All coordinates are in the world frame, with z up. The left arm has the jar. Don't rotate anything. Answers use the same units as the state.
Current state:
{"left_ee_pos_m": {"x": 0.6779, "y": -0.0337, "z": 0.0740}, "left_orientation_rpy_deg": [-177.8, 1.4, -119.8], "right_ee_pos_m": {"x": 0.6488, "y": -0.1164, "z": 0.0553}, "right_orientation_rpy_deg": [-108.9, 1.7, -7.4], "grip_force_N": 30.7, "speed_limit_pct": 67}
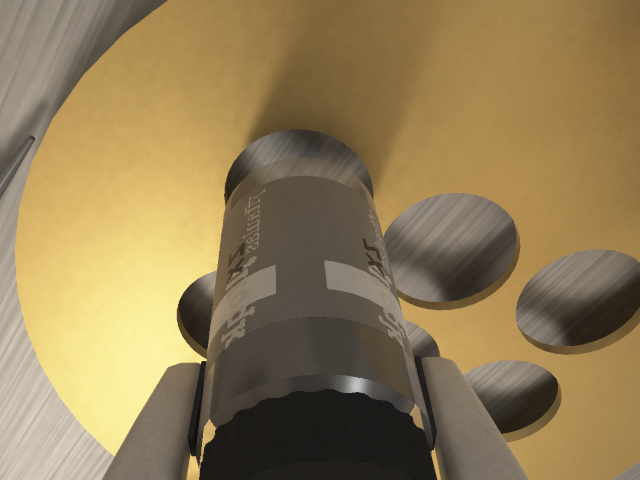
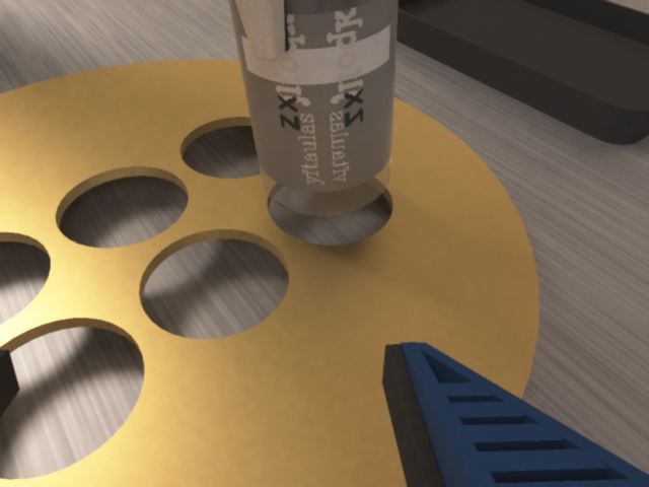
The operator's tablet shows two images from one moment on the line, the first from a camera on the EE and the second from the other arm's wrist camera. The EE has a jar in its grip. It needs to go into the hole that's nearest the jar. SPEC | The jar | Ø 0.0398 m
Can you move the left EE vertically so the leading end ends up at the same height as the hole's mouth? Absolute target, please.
{"x": 0.6779, "y": -0.0337, "z": 0.0641}
